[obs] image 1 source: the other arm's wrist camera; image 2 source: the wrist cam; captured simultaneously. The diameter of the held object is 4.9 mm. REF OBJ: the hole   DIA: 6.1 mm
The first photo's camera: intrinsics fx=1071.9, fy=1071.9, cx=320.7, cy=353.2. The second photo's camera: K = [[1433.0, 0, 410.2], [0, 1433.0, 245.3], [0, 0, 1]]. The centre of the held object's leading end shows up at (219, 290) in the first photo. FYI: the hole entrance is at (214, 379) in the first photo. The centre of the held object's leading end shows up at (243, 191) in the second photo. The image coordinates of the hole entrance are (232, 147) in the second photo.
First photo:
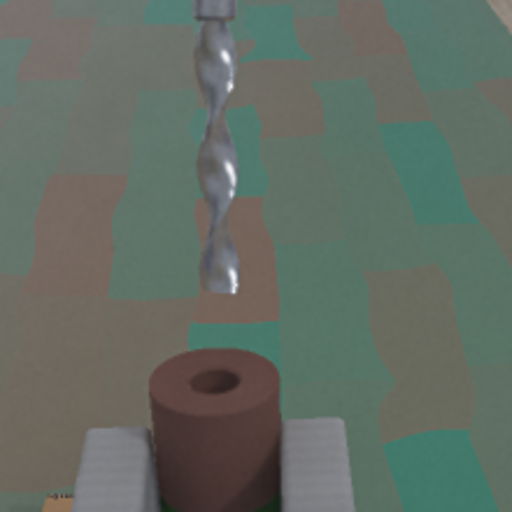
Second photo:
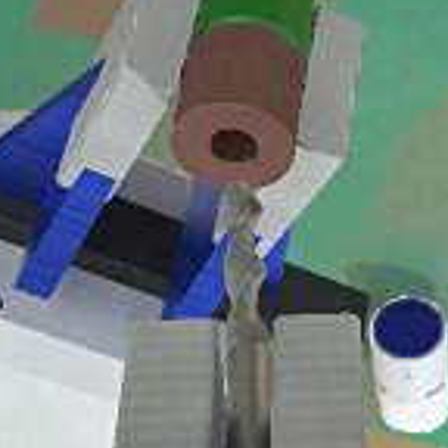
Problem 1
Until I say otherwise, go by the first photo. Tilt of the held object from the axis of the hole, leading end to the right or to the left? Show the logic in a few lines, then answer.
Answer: Leading end at (219, 290)
30 mm back along its center line: (214, 32)
If it were straight, that would be at (205, 40)
The difference has a component of 10.0 px to the right
At about 9.06 px/mm, that's 10.0 / 9.06 = 1.1 mm
Its tail end leans asin(1.1 / 30) = 2° that way, so its leading end points to the left
So: left

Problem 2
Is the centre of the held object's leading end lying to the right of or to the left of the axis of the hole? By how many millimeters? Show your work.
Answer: Leading end at (219, 290), hole at (214, 379)
Gap along the axis ≈ 10.3 mm
Pushed straight in, it lands at (223, 363)
Its miss has a component of 10.3 px to the right
Scale that way ≈ 8.06 px/mm
Offset = 10.3 / 8.06 = 1.3 mm
So: right, 1.3 mm

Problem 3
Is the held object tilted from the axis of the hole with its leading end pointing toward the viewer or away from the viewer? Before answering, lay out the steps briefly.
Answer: If it were straight, the held object would be seen about 64° from end-on
It's seen about 79° from end-on
Its tail end leans 79 - 64 = 15° away from the viewer, so its leading end points toward the viewer
So: toward

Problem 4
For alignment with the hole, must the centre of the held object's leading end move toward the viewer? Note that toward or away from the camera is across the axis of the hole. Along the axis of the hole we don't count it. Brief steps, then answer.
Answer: The first photo: leading end at (219, 290), hole at (214, 379)
The second photo: leading end at (243, 191), hole at (232, 147)
Let g be the gap along the axis, d the offset away from the first photo's camera, and s the offset to the right in the first photo
s ≈ 1.3 mm
In the first photo it looks 10.7 mm out along the axis: 0.86 g + 0.52 d = 10.7
In the second photo it looks 5.1 mm out along the axis: 0.72 g - 0.68 d + 0.17 s = 5.1
Solving: g = 10.2 mm, d = 3.7 mm
So: yes
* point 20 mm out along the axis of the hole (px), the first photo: (205, 229)
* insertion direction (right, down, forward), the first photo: [0.00, 0.87, 0.50]
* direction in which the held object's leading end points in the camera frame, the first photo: [0.00, 0.97, 0.25]
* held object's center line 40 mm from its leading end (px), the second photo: (250, 412)
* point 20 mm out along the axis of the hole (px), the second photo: (213, 265)
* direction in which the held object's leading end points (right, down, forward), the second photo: [-0.11, -0.58, 0.80]
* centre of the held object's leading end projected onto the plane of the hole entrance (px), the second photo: (252, 132)

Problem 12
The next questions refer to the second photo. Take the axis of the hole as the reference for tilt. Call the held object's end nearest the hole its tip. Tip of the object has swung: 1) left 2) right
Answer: 1

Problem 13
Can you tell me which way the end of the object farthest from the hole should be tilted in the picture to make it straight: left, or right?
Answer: Left
